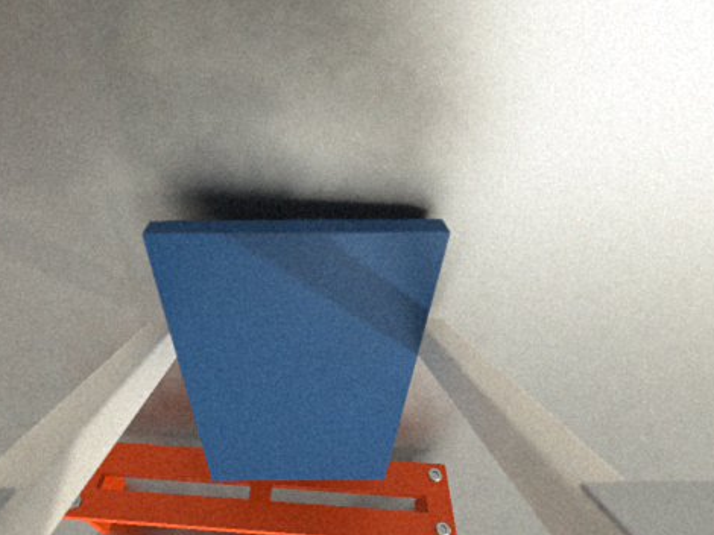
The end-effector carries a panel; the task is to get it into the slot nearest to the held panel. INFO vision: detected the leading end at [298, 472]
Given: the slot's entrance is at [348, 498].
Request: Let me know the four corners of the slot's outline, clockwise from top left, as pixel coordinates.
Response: [271, 484], [426, 495], [428, 512], [269, 500]
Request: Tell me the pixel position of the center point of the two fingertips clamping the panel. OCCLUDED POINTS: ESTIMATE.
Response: [297, 333]
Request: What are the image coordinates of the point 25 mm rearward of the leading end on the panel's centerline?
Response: [298, 433]
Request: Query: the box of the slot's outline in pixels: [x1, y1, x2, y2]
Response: [269, 484, 428, 512]
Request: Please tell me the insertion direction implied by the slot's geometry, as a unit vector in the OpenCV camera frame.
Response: [0.00, 0.64, 0.77]
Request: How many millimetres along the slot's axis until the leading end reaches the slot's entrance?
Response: 21.2 mm
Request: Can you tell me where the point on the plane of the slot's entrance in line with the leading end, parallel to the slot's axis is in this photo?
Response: [298, 492]
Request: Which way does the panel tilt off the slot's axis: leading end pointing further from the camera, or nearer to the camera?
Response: Nearer
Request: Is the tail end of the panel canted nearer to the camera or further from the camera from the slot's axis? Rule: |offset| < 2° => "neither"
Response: Further
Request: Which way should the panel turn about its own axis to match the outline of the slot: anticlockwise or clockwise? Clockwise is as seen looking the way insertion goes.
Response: Clockwise
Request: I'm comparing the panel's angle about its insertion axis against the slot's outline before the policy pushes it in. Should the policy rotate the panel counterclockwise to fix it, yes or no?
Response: No.
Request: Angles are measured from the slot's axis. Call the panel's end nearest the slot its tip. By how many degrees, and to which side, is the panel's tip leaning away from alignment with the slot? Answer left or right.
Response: 2 degrees, right
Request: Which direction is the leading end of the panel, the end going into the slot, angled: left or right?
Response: right
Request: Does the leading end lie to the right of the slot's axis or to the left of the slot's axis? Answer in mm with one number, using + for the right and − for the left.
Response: -20.8
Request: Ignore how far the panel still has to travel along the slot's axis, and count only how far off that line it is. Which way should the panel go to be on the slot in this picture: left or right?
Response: right
